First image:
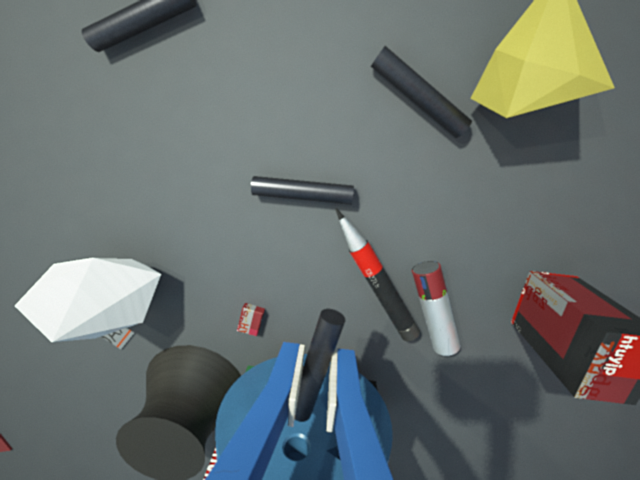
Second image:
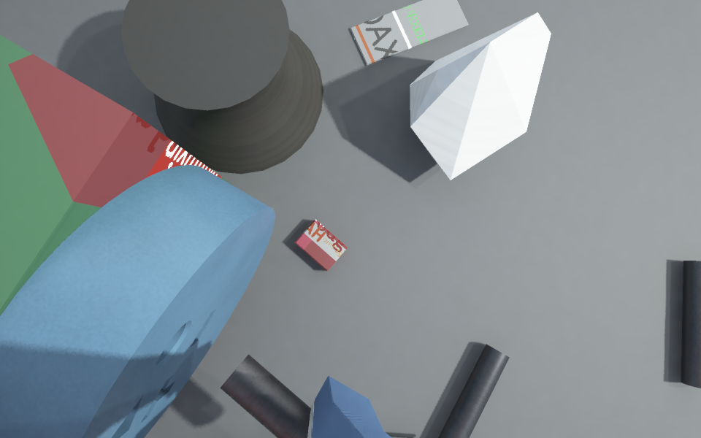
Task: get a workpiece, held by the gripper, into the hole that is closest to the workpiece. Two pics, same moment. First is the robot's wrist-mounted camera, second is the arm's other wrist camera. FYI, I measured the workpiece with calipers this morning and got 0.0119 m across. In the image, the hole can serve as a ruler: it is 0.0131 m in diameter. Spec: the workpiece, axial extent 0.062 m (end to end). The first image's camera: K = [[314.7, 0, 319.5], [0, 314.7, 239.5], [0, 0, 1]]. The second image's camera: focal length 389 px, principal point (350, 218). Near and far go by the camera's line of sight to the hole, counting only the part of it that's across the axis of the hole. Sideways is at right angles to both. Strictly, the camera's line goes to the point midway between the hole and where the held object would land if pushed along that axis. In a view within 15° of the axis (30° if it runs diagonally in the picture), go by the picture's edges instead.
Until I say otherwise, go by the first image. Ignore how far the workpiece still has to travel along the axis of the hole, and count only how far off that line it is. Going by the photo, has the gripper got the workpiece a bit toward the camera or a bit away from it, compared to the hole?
A bit away from the camera, 6.1 mm.

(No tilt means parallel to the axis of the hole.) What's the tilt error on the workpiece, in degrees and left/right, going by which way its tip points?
10° left
